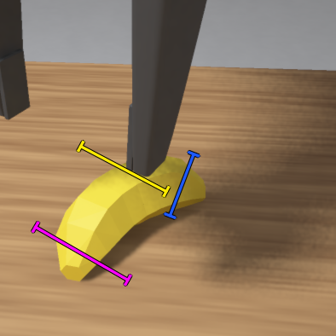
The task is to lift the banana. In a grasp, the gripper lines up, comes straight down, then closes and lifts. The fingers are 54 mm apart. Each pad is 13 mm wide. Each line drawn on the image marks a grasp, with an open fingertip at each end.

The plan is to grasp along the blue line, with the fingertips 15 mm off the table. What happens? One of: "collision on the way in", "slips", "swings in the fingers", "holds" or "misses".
slips
